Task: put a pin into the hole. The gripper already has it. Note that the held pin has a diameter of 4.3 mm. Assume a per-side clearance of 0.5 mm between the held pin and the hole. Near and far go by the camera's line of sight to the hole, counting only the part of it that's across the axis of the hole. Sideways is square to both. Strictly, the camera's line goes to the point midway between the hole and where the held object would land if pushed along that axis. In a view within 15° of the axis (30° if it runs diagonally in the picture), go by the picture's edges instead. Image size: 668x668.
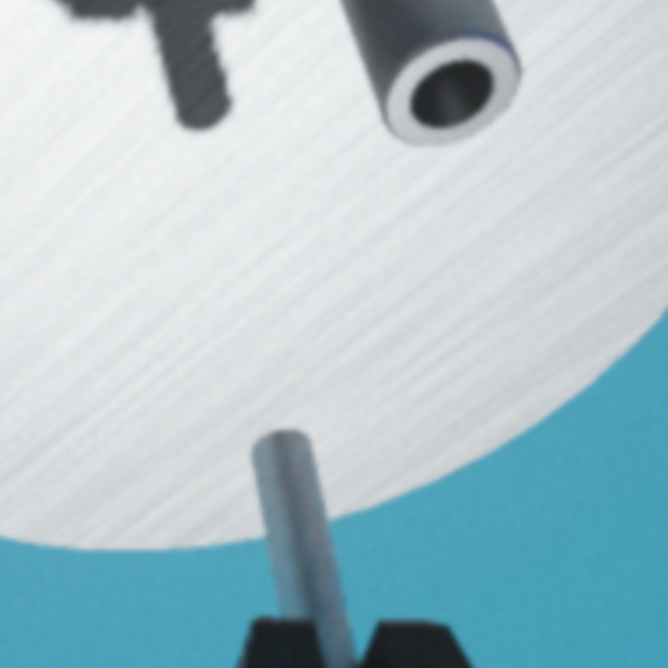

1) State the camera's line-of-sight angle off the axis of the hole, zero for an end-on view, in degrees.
41 degrees
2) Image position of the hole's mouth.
(451, 94)
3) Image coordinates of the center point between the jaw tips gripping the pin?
(331, 649)
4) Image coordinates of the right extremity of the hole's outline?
(494, 77)
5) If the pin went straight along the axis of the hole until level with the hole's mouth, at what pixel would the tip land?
(263, 383)
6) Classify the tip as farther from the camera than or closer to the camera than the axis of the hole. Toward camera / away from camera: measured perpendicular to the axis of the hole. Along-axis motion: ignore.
farther
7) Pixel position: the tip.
(280, 444)
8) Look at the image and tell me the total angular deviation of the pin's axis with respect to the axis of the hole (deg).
3 degrees
